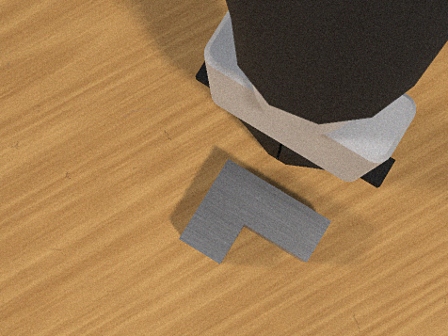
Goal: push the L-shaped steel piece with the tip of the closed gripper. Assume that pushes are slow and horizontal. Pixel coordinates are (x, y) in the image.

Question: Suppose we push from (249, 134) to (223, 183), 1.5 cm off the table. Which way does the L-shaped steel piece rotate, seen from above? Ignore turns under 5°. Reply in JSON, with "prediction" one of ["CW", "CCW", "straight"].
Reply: {"prediction": "CCW"}
